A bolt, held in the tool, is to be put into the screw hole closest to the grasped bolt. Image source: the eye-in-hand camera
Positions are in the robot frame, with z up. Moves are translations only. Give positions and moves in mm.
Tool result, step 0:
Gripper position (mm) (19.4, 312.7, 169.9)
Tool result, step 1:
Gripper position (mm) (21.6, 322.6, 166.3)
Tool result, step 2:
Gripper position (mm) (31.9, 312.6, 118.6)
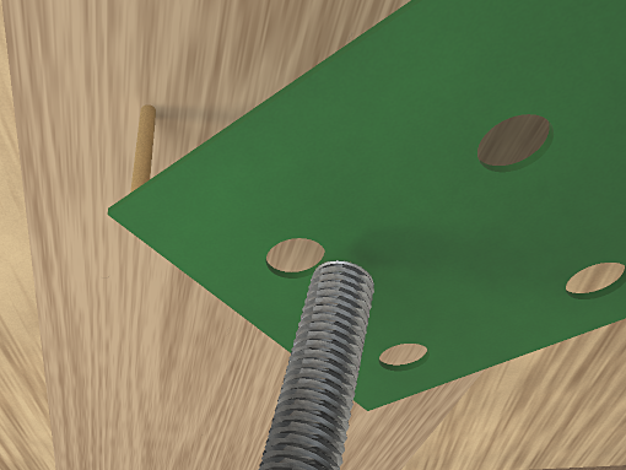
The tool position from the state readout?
(31.9, 312.6, 118.6)

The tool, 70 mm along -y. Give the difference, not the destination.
(0.0, -70.0, 0.0)
